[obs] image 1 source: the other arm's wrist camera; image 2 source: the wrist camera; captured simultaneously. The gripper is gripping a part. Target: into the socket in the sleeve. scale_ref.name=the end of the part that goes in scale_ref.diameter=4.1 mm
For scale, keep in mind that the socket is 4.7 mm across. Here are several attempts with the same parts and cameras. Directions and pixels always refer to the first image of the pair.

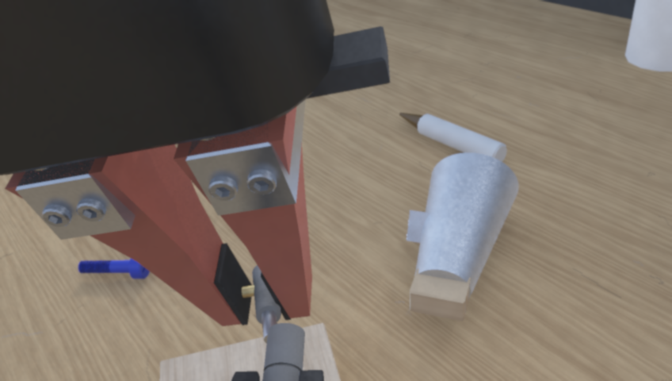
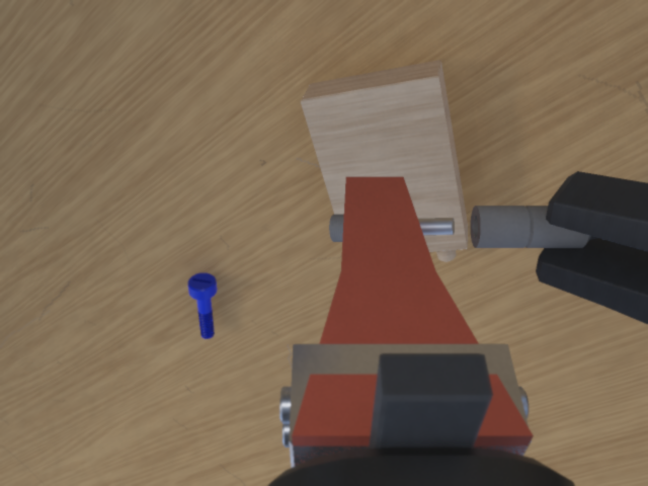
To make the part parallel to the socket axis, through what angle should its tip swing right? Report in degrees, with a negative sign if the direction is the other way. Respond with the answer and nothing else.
-9

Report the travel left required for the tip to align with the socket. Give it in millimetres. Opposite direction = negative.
-3.7

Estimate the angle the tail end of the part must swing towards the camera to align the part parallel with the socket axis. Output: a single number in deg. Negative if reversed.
+19

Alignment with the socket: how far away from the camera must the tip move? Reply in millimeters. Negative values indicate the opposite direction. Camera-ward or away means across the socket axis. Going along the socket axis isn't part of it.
-8.7
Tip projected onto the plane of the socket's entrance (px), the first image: [270, 348]

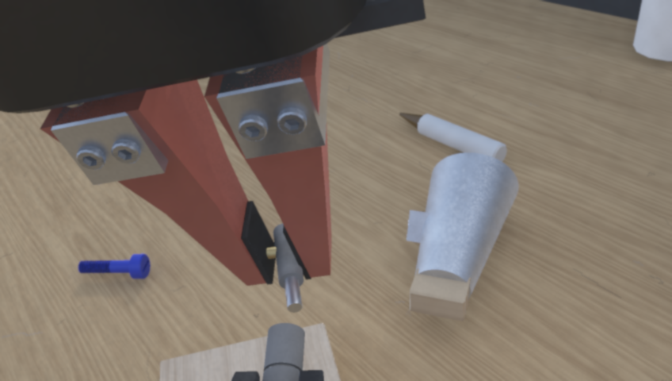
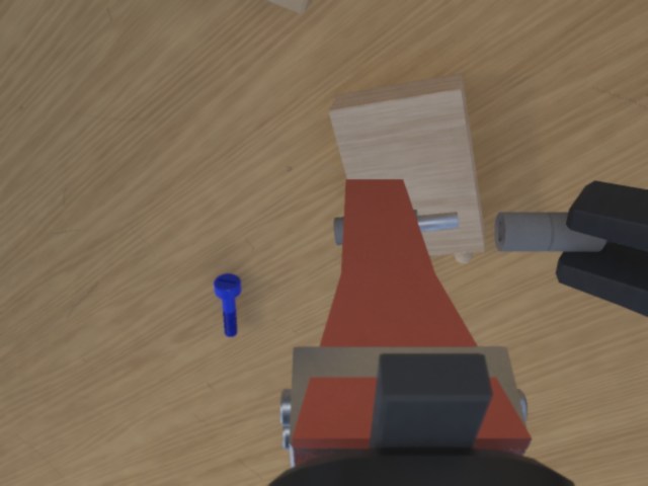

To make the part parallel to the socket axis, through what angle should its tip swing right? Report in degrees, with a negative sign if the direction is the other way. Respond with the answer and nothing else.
-10

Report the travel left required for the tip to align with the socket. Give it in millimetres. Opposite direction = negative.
+1.6

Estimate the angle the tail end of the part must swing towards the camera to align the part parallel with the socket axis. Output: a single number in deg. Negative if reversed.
+8

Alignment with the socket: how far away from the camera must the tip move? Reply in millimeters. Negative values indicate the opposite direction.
-3.2
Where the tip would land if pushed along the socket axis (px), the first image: [292, 339]

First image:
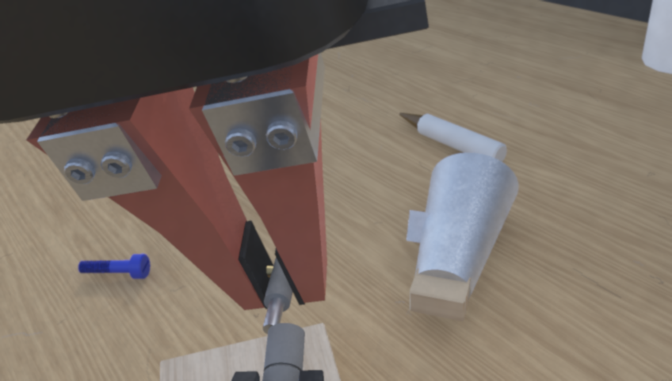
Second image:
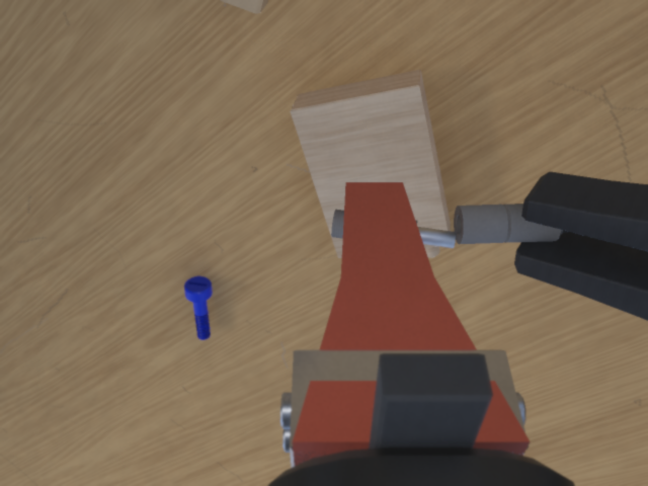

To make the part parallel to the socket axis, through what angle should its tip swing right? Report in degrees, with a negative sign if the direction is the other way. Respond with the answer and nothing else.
+6

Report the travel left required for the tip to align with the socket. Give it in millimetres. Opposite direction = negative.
-4.1

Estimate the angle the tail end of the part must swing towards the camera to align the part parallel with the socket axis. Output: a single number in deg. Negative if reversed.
+12
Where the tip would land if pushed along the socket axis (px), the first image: [270, 331]

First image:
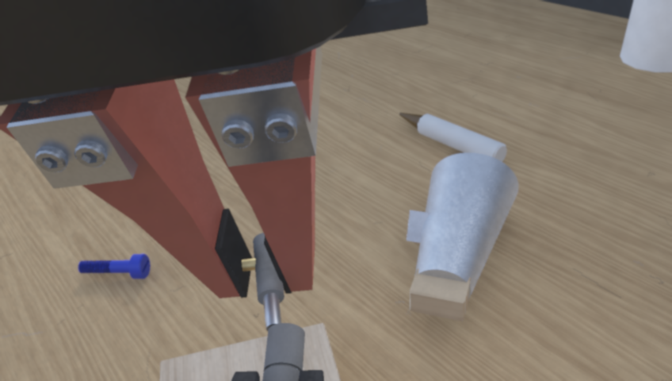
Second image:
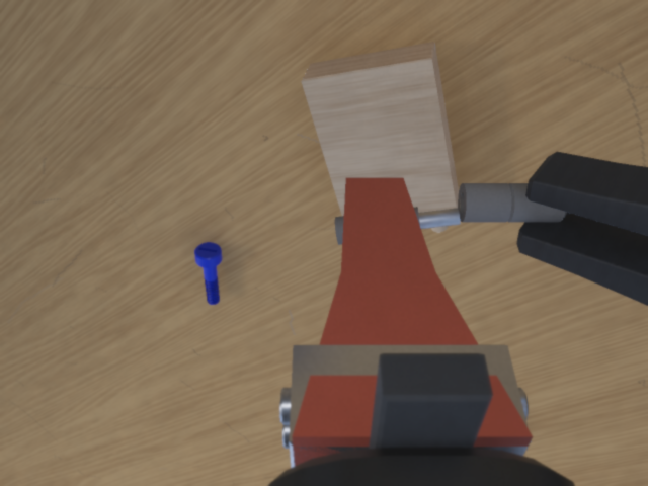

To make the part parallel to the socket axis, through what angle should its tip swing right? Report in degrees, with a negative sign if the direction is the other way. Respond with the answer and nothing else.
-10

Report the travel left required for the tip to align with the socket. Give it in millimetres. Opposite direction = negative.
-3.2

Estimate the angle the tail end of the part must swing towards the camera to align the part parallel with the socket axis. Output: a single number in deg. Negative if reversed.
+4

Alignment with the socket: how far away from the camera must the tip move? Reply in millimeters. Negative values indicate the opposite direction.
+0.8
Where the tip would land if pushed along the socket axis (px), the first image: [273, 330]

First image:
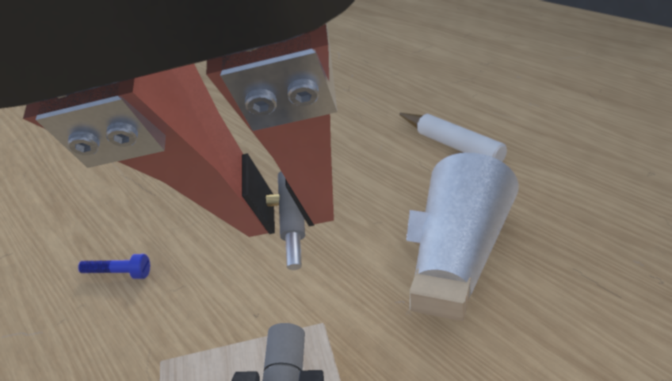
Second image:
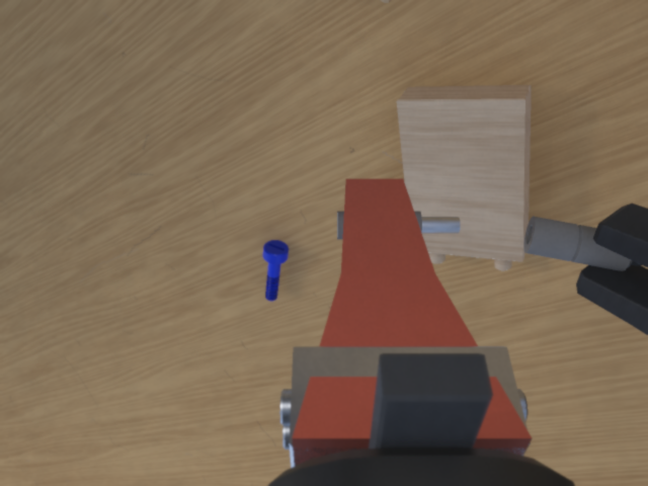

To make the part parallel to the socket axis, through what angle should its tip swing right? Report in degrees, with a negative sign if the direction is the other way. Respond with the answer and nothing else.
-7

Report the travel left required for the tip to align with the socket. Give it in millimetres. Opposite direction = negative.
+0.5

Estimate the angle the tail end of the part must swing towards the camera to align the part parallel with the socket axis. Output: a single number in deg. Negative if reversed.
-10

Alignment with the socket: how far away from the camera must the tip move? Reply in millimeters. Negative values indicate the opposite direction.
+3.6
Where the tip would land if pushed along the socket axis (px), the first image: [289, 325]

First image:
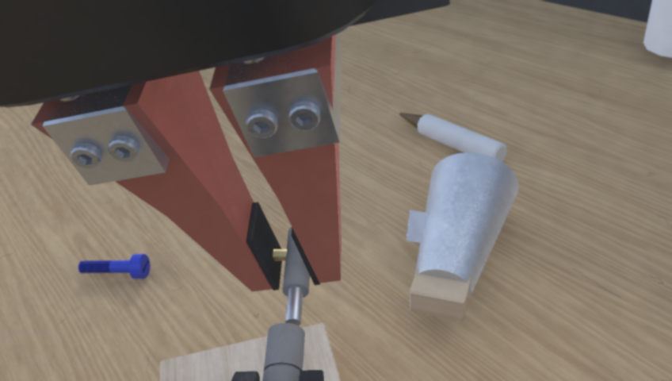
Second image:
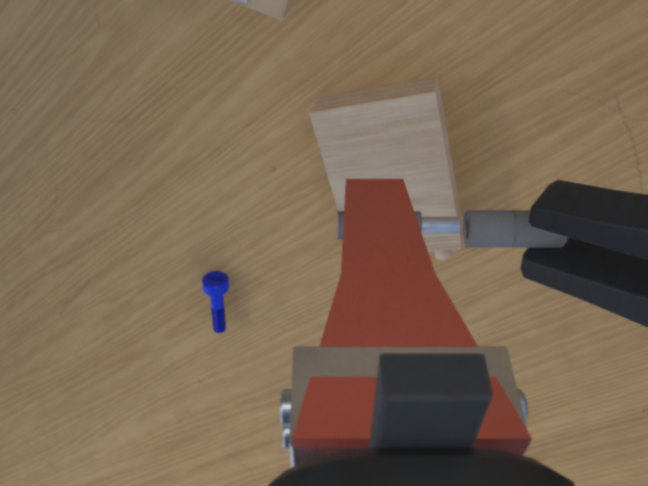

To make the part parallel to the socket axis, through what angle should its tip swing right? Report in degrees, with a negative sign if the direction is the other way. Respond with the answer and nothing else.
0

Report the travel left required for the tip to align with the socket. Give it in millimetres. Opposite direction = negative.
+1.4

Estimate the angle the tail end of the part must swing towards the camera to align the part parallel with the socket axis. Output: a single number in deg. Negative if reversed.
0

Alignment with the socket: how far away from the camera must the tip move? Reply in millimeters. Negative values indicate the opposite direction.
+0.9
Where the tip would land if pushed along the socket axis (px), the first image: [292, 331]
